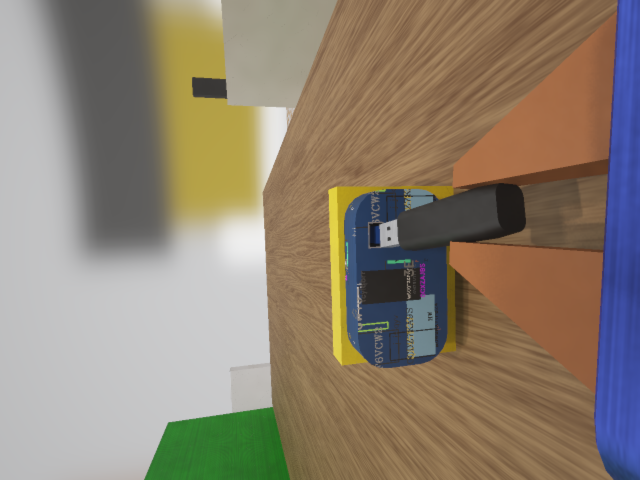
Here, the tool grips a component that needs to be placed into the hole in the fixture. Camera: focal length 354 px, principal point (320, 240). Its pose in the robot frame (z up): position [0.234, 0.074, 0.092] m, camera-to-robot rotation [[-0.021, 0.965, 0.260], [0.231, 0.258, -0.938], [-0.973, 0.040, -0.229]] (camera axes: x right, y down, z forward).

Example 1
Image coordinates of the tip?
(388, 236)
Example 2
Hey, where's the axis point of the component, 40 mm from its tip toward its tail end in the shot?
(479, 214)
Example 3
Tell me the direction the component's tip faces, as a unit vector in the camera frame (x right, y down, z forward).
[-0.39, 0.13, 0.91]
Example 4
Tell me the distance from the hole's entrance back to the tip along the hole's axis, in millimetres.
6 mm
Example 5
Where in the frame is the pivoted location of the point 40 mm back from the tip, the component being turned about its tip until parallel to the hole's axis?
(457, 240)
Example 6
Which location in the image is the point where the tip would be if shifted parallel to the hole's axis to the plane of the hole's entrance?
(381, 235)
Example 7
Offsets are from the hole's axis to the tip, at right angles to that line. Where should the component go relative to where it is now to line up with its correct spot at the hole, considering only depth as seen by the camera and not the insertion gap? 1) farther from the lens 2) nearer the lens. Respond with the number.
2
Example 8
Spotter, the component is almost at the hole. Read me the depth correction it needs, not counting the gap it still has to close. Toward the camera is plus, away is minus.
+1 mm
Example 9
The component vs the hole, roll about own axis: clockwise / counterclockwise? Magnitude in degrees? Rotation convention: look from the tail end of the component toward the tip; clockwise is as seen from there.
clockwise, 4°
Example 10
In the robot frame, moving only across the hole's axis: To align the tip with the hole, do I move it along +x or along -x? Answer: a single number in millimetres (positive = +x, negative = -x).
0
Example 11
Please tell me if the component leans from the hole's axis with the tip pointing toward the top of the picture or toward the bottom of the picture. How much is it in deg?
down, 10°
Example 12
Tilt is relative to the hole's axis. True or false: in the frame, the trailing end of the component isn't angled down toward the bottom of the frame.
True
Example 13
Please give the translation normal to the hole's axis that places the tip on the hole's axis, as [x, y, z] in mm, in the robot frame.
[-0.4, -0.1, 0.7]
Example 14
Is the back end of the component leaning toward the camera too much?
No
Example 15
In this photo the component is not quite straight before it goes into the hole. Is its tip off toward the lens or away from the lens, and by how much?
Toward the lens, 10°
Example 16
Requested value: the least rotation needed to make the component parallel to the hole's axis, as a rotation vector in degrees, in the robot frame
[10, 2, -9]
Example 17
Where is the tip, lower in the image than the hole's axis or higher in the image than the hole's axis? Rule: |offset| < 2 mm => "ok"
ok
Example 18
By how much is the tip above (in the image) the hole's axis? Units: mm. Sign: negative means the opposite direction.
0
